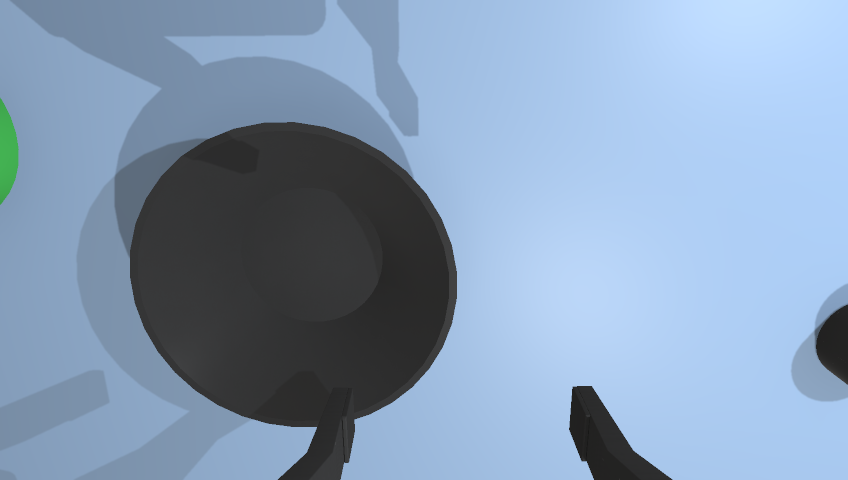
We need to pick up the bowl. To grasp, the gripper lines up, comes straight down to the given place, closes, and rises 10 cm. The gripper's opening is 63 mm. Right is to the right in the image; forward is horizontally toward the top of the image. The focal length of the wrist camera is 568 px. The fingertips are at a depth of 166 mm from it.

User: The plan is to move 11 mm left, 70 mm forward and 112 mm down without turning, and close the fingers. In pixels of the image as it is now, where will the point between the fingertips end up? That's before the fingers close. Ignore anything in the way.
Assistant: (424, 125)

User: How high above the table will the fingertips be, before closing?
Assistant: 22 mm

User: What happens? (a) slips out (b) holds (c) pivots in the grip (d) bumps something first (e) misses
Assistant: d

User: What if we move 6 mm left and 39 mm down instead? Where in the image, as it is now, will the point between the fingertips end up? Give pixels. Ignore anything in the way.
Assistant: (437, 345)

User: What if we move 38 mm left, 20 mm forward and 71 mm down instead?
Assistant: (358, 261)

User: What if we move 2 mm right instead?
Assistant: (470, 408)

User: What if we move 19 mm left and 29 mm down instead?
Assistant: (401, 359)
